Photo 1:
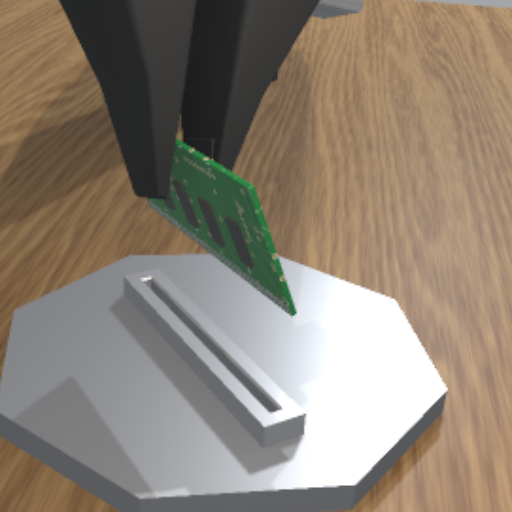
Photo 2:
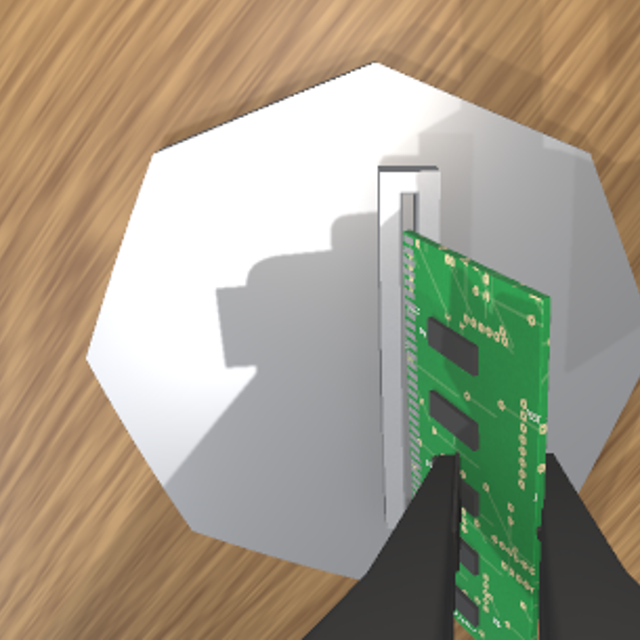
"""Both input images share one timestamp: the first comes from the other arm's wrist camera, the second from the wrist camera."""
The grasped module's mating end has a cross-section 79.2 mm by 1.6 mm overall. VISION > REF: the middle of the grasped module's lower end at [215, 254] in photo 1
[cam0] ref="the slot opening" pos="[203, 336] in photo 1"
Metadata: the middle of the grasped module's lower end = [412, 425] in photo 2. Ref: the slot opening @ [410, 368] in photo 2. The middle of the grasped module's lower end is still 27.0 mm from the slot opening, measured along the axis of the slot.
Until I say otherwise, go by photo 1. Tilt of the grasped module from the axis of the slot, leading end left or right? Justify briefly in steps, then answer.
Leading end at [215, 254]
30 mm back along its center line: [180, 166]
If it were straight, that would be at [218, 153]
The difference has a component of 37.5 px left
At about 3.8 px/mm, that's 37.5 / 3.8 = 9.9 mm
Its rear end leans asin(9.9 / 30) = 19° that way, so its leading end points right
Final answer: right
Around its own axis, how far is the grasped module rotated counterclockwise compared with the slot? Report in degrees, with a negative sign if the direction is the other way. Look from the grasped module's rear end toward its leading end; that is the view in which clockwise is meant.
2
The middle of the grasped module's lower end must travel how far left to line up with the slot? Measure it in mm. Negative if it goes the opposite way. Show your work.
Leading end at [215, 254], slot at [203, 336]
Gap along the axis ≈ 27.0 mm
Pushed straight in, it lands at [212, 334]
Its miss has a component of 8.5 px right
Scale that way ≈ 3.35 px/mm
Offset = 8.5 / 3.35 = 2.5 mm
Final answer: 2.5
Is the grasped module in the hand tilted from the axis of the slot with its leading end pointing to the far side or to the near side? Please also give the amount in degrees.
10° to the far side
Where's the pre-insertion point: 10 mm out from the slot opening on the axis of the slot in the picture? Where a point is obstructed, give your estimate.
[204, 307]
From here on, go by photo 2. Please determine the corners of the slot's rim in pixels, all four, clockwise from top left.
[403, 197], [416, 197], [418, 509], [406, 510]
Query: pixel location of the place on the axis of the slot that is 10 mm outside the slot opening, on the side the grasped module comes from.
[415, 388]
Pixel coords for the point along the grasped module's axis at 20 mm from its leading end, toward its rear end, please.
[469, 475]
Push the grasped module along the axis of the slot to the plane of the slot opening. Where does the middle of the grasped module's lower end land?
[398, 367]
